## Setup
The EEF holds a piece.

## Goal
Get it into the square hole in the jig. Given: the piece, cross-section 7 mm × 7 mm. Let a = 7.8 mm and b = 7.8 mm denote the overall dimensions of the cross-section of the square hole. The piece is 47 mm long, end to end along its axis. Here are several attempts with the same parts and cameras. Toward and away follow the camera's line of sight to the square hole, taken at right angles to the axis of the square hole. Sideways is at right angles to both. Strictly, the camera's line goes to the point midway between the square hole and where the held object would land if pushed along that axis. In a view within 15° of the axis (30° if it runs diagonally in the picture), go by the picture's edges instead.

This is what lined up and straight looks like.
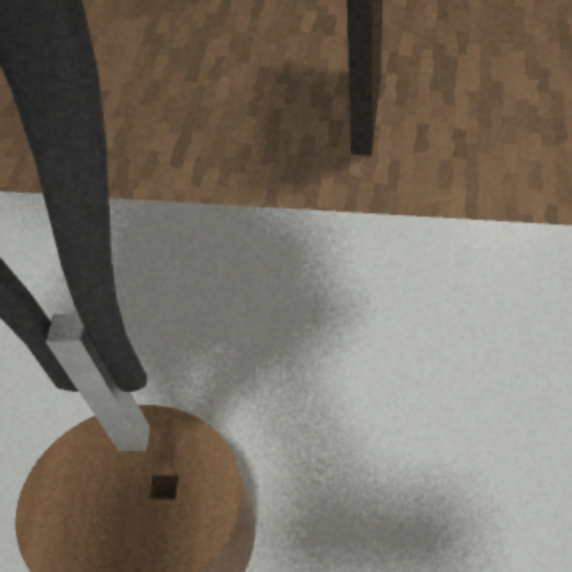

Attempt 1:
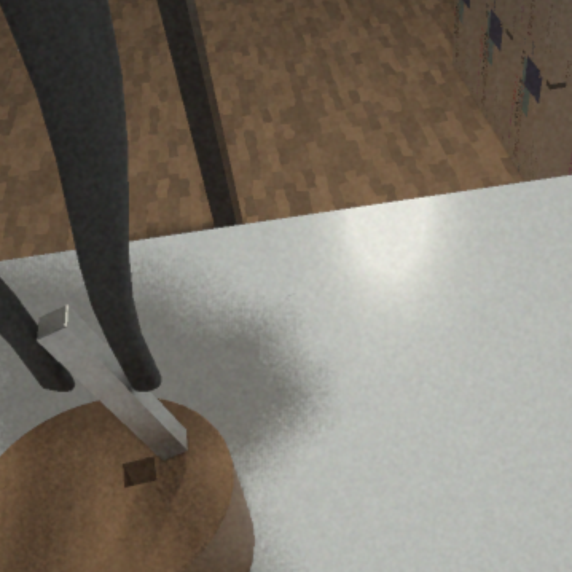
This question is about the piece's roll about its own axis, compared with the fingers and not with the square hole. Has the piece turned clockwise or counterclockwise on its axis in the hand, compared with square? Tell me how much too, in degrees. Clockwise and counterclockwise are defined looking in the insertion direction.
Counterclockwise, 14°
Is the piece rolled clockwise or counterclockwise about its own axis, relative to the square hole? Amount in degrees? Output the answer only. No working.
Clockwise, 3°
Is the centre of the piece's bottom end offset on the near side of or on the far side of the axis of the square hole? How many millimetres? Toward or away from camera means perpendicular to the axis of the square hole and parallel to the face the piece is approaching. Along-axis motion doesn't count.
Far side, 2 mm
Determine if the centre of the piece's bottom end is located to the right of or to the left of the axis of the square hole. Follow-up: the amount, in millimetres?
Right, 11 mm
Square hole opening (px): (139, 471)
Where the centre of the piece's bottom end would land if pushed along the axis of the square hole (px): (176, 448)
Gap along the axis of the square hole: 1 mm

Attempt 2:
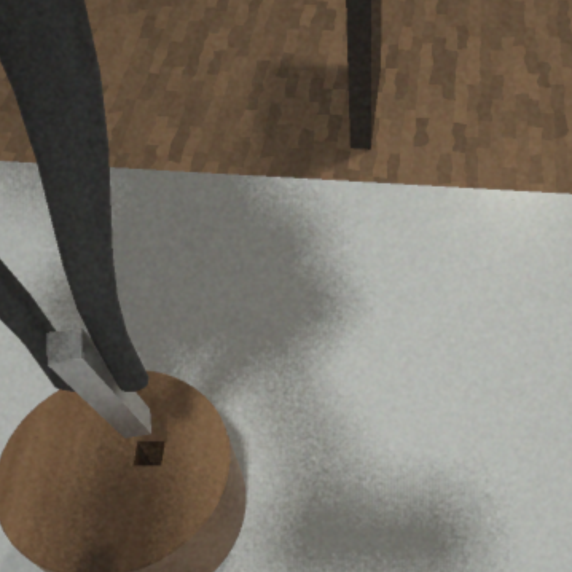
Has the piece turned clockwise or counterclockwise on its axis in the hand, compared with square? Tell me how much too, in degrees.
Counterclockwise, 9°
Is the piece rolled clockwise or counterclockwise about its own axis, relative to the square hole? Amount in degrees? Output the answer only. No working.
Counterclockwise, 9°
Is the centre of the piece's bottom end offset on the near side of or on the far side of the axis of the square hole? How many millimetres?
Near side, 1 mm
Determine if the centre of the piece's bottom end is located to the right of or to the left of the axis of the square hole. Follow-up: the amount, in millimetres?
Right, 1 mm
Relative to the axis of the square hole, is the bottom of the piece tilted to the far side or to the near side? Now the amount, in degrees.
Far side, 9°
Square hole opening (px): (149, 453)
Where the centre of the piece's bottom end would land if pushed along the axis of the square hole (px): (154, 453)
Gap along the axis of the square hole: 17 mm

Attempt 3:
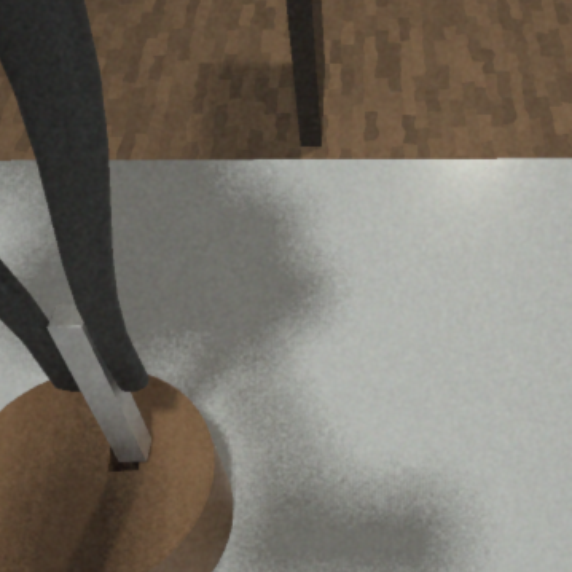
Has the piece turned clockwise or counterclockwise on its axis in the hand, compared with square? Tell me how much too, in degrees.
0°
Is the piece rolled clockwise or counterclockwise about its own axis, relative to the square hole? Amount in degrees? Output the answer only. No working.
Clockwise, 5°
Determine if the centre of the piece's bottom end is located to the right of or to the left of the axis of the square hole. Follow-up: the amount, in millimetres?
Right, 3 mm
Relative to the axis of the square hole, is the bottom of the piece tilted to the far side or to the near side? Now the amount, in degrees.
Near side, 8°
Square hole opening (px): (124, 457)
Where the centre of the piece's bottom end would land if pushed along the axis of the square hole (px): (137, 454)
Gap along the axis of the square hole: 2 mm

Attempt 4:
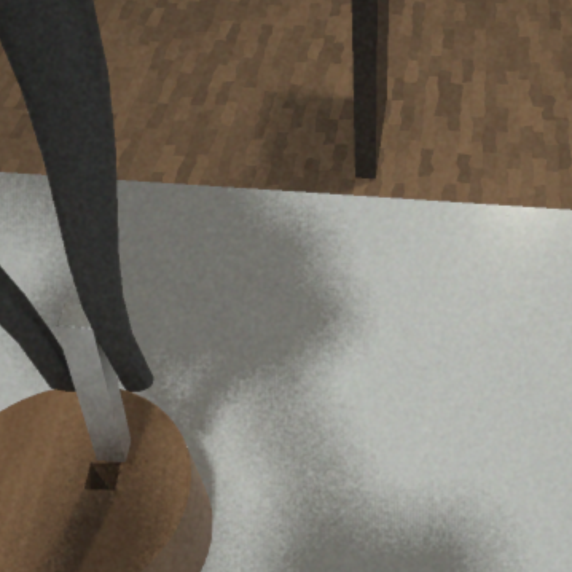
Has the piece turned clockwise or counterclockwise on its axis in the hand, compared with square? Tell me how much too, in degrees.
0°
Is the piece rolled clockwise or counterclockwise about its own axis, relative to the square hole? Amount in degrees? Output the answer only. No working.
Counterclockwise, 1°
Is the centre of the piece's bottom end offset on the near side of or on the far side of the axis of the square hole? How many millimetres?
Far side, 2 mm
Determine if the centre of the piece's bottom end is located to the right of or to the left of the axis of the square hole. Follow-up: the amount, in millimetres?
Right, 6 mm
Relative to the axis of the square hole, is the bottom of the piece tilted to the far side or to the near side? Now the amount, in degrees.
0°
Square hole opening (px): (102, 475)
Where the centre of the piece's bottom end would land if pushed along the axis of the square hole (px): (119, 459)
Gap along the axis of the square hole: 4 mm
